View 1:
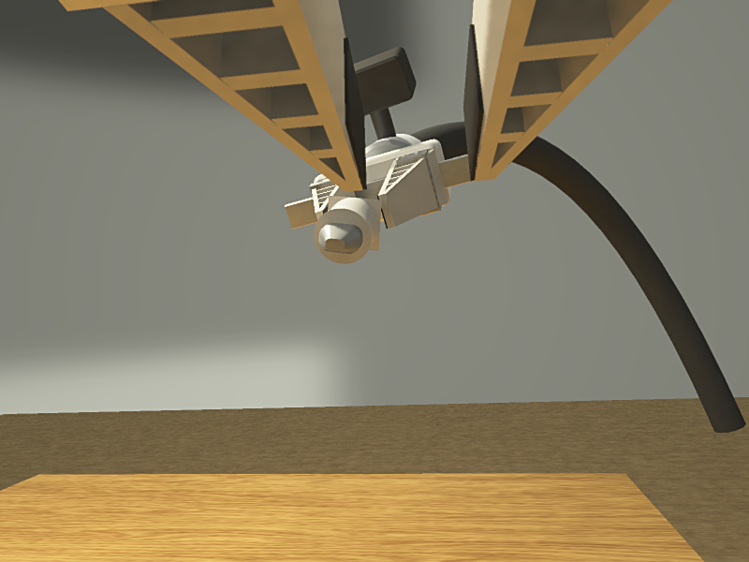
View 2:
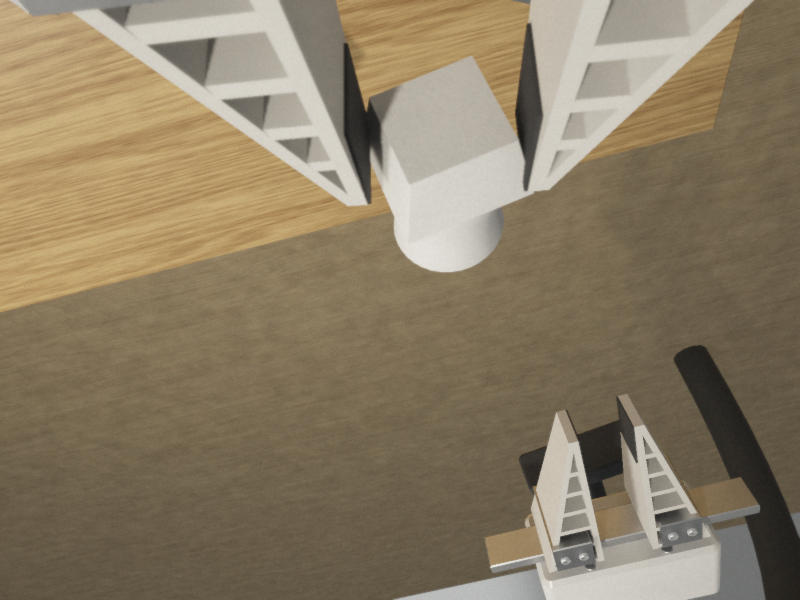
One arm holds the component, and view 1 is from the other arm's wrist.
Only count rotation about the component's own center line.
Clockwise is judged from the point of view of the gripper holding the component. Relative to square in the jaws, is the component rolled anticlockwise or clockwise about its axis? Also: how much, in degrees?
20 degrees anticlockwise
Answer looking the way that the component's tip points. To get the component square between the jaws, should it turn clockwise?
yes
